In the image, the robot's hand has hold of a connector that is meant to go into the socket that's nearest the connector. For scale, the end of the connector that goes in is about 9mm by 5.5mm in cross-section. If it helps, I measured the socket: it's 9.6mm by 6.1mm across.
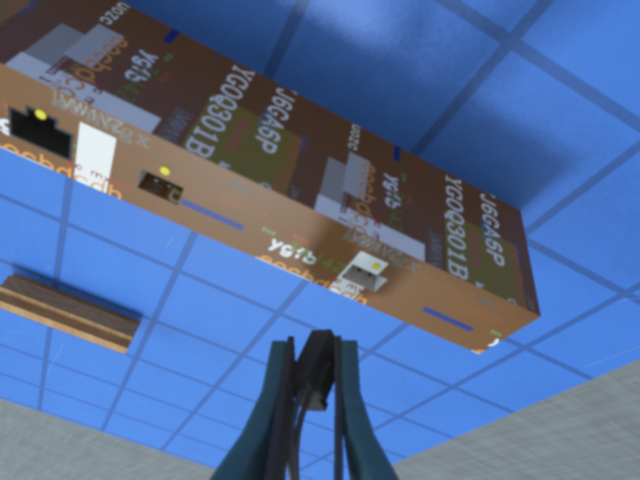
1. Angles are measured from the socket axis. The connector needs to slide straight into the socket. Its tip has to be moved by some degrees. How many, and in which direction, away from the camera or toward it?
9 degrees, toward the camera.
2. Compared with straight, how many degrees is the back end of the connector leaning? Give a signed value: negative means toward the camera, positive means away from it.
-9°
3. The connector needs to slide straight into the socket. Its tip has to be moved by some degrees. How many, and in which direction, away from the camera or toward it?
9 degrees, toward the camera.
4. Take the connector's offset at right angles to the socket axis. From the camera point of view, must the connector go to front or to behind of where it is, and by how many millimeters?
To front, 11.7 mm
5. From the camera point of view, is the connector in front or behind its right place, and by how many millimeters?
Behind, 11.7 mm
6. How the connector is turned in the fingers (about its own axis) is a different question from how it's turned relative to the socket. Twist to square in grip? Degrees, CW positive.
+22°
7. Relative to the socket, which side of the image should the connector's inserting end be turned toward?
Left
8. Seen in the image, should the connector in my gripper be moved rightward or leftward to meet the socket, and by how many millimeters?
Rightward, 6.2 mm
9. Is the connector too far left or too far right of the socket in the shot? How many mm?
Left, 6.2 mm
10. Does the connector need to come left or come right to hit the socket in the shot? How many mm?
Right, 6.2 mm
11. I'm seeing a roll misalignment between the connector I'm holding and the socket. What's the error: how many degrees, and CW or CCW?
37° CW
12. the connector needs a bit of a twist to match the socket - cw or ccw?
ccw
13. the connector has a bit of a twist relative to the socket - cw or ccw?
cw
